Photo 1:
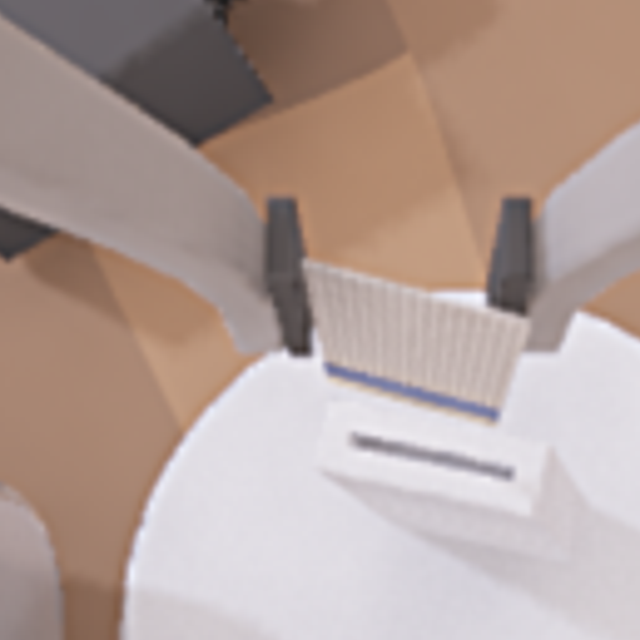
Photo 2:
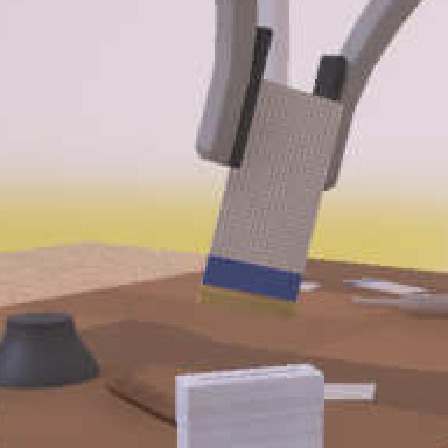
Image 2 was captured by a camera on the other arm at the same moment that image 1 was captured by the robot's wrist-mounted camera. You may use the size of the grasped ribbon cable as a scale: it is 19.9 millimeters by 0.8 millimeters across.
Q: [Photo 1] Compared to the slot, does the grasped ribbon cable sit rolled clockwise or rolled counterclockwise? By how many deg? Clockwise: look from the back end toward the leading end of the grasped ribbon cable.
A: 1° clockwise
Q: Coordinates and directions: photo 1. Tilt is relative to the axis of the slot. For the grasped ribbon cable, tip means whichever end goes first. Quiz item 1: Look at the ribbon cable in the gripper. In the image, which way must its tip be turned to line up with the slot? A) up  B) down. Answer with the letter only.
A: B
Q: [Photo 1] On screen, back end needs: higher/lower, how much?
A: Higher, 3°
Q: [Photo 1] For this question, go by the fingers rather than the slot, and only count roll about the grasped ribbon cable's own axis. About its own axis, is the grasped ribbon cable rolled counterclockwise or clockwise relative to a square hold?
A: clockwise
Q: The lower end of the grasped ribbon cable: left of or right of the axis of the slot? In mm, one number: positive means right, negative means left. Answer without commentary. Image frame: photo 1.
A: +0.8
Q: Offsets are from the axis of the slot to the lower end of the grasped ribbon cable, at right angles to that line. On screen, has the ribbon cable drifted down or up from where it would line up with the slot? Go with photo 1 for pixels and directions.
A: Up
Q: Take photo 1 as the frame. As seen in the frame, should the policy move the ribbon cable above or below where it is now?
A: Below
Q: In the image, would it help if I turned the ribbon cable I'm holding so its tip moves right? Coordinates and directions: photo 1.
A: Yes
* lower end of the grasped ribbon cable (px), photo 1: [412, 402]
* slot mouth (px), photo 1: [429, 455]
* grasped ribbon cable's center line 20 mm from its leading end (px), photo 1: [414, 363]
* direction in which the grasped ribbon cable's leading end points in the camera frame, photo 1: [0.00, 0.15, 0.99]
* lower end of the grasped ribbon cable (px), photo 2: [245, 311]
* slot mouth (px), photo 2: [251, 373]
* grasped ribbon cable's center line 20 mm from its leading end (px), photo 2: [268, 217]
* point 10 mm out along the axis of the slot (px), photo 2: [251, 326]
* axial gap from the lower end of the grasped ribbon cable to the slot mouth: 12.3 mm
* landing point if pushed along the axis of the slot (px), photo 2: [245, 370]
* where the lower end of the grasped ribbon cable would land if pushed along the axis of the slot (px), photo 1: [435, 427]
